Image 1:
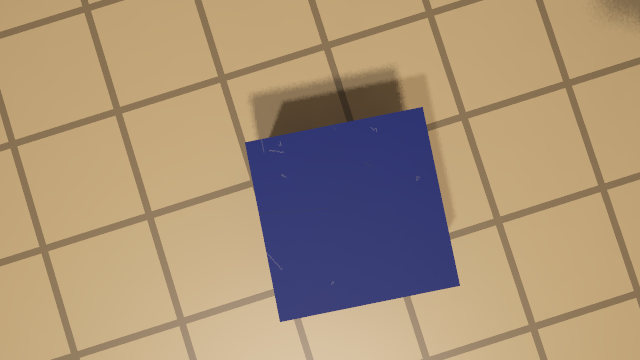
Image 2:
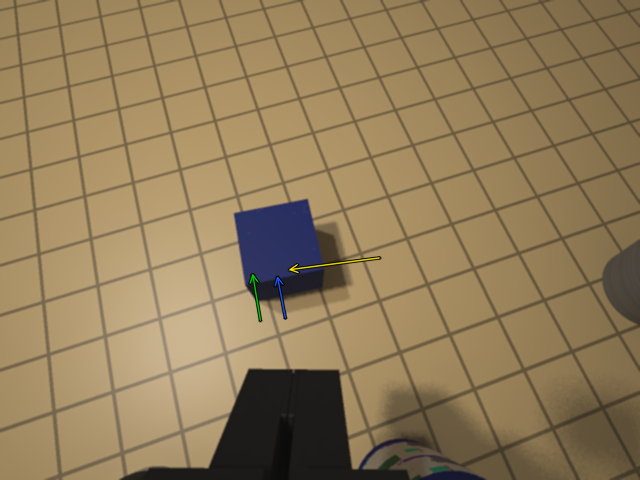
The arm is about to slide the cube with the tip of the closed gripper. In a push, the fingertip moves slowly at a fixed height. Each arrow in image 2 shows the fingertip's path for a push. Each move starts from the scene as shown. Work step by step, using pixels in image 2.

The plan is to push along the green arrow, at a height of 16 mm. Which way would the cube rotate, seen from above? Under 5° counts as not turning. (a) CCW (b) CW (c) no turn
Center of mass: [280, 252]
Path: [260, 320] to [252, 274]
Looking along the push, its line passes 24 mm left of the center of mass.
Pushing on the left turns it clockwise.
Answer: b

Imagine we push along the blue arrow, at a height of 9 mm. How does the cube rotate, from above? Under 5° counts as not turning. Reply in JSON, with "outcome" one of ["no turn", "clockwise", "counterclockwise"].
Center of mass: [280, 252]
Path: [285, 318] to [277, 277]
Looking along the push, its line passes 7 mm left of the center of mass.
Pushing on the left turns it clockwise.
Answer: {"outcome": "clockwise"}
